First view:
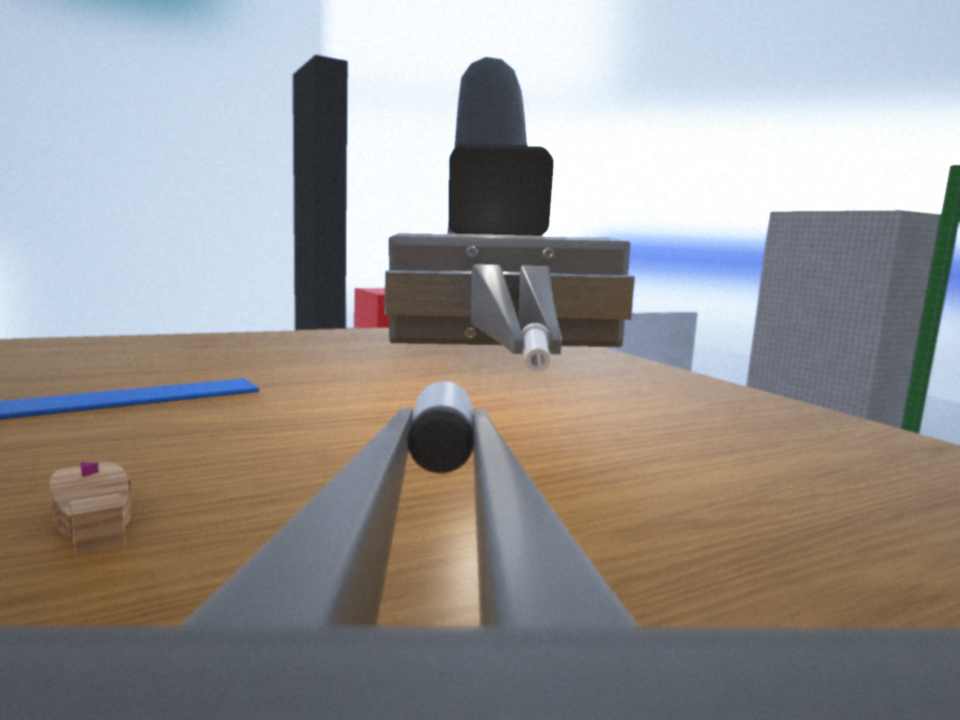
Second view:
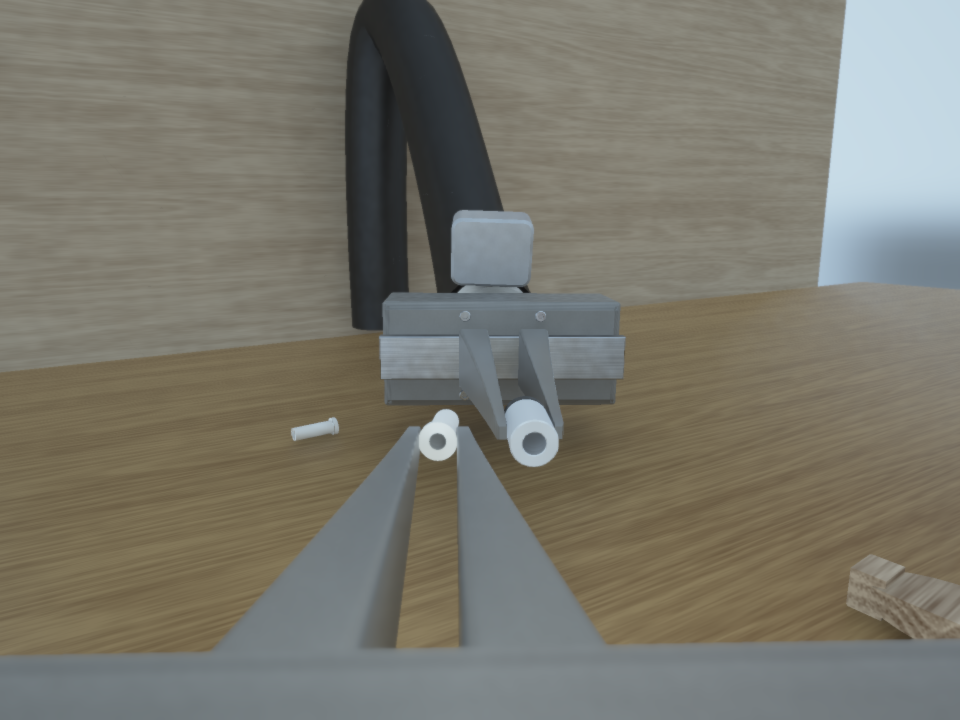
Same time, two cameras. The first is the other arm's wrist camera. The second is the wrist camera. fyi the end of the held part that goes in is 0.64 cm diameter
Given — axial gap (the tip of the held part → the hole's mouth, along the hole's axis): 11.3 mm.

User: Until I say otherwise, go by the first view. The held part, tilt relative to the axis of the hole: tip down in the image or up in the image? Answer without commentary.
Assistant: Down

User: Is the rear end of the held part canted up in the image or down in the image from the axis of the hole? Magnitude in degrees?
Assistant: Up, 6 deg

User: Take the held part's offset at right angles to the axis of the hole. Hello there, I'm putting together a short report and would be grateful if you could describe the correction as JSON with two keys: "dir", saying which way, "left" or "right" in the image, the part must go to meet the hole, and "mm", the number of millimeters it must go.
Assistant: {"dir": "left", "mm": 24.2}

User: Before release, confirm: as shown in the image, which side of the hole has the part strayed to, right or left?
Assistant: Right

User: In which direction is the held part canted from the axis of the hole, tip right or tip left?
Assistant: Left

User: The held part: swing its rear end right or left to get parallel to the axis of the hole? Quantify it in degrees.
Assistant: Left, 4 deg

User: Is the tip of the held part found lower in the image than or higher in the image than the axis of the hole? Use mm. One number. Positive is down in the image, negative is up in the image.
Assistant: -9.5

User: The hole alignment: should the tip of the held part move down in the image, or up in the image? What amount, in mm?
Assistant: Down, 9.5 mm
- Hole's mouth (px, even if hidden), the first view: (443, 408)
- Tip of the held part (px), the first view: (537, 360)
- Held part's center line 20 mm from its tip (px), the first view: (535, 339)
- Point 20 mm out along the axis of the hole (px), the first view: (445, 387)
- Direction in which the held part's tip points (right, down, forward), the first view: [-0.05, 0.31, -0.95]
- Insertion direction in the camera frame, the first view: [0.03, 0.21, -0.98]
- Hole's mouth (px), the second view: (534, 444)
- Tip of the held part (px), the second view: (446, 421)
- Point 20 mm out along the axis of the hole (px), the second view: (544, 471)
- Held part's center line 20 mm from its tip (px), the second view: (438, 439)
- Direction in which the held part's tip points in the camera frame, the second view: [0.03, -0.10, 0.99]
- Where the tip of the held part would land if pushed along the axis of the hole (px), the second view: (446, 409)
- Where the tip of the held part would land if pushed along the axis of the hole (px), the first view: (543, 369)

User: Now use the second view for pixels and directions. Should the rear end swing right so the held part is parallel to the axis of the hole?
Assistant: Yes

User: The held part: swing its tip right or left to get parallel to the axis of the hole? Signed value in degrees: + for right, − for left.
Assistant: -3
